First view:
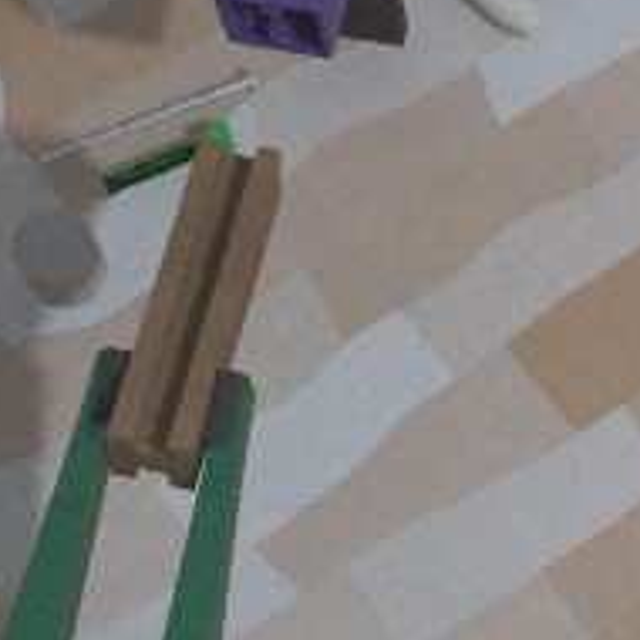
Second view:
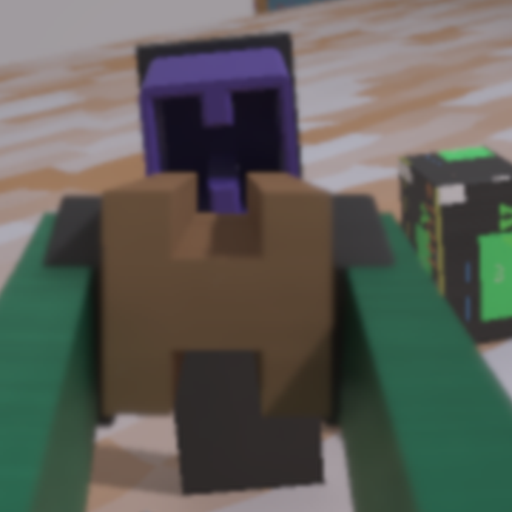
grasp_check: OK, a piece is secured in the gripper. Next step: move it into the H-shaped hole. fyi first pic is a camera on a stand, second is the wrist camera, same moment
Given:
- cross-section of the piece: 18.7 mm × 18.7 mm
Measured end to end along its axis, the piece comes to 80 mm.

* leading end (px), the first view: [242, 164]
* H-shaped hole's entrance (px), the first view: [274, 27]
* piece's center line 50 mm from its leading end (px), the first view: [186, 347]
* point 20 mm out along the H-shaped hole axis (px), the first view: [254, 103]
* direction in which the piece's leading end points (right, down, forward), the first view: [0.16, -0.83, 0.53]
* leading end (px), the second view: [221, 238]
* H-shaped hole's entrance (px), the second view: [220, 156]
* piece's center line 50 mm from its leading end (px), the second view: [219, 271]
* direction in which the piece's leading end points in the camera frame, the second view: [0.02, 0.01, 1.00]
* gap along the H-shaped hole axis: 33.4 mm
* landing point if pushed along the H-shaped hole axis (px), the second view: [221, 186]
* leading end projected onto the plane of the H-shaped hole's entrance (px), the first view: [275, 36]

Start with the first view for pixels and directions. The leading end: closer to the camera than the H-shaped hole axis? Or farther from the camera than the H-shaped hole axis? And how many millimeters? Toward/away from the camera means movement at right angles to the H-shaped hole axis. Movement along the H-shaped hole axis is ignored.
farther, 5.2 mm

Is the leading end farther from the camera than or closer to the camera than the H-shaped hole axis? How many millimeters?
farther, 5.2 mm

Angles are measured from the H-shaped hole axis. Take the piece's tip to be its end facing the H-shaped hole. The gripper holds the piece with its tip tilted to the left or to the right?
The tip is tilted to the right.

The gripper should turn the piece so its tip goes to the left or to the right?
So the tip goes to the left.

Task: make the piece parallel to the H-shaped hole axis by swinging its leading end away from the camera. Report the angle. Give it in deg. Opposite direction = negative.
-11

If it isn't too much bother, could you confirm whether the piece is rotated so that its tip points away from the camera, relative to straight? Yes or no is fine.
Yes

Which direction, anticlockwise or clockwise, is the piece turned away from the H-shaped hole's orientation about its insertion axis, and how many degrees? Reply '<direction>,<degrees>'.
clockwise,5

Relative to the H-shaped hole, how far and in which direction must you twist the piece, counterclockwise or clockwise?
Twist it 5° counterclockwise.

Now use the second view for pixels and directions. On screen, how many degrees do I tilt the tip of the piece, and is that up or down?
11°, up

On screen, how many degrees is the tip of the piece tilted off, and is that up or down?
11°, down
